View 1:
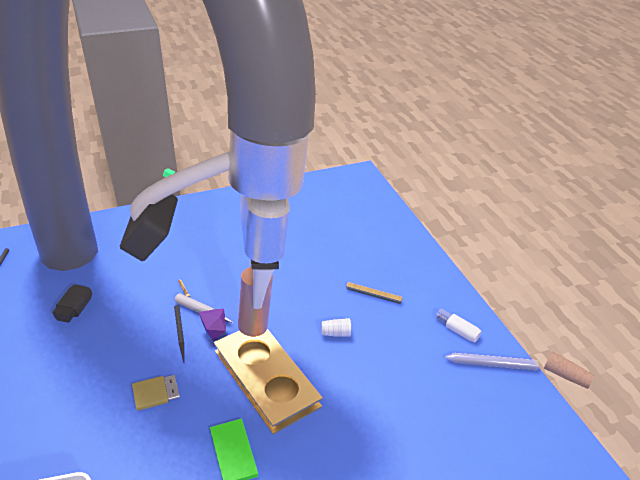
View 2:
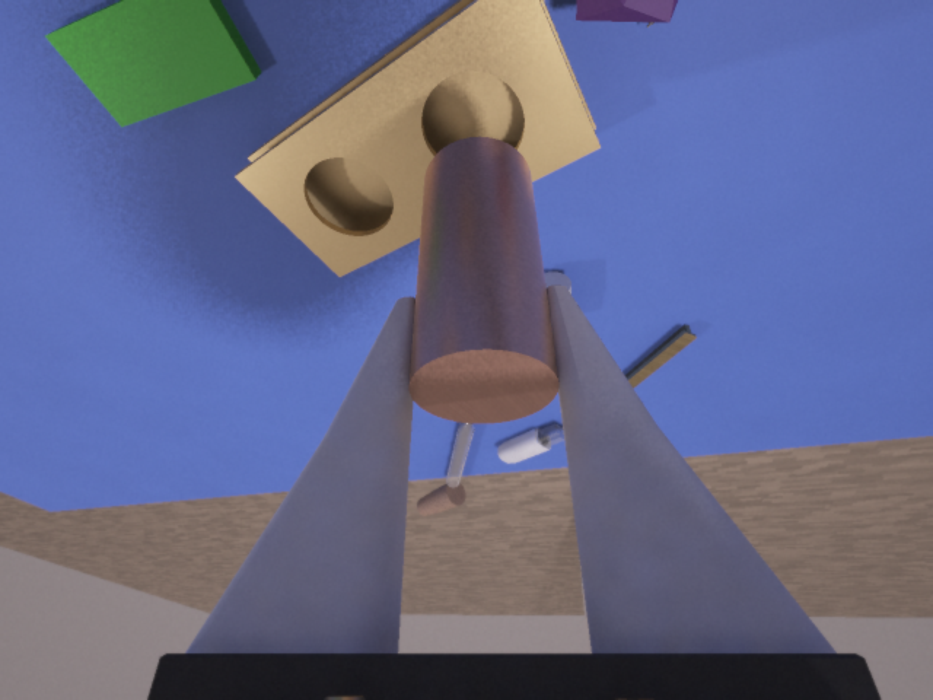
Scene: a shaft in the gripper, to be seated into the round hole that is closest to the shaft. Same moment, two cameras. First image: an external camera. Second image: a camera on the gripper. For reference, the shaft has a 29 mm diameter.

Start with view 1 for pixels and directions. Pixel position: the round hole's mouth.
[253, 351]

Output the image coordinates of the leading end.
[252, 326]

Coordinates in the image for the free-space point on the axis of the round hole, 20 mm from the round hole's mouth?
[253, 338]

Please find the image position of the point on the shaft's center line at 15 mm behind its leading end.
[253, 314]

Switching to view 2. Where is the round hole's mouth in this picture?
[472, 126]

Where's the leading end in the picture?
[477, 186]

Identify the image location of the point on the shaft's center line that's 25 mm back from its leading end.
[479, 252]

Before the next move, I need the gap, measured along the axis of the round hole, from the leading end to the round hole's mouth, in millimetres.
34.4

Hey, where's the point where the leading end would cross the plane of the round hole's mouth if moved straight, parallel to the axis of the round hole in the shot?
[482, 126]

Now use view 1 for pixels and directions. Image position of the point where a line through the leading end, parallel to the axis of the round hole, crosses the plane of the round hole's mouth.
[253, 349]

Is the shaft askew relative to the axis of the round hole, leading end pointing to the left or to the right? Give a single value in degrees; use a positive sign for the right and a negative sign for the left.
-5

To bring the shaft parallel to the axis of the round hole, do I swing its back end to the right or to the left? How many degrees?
5° left

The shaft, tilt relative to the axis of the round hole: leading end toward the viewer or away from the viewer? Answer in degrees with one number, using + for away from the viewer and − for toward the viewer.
-3

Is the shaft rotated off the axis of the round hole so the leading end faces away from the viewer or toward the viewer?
toward

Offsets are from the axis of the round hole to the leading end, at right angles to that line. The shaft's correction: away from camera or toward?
Toward the camera.

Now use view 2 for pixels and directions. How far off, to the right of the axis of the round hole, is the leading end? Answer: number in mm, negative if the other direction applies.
+3.1

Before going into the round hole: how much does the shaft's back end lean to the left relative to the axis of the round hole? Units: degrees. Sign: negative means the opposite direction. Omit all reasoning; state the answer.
-4

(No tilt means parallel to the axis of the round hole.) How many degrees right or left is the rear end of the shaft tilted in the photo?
4° right.
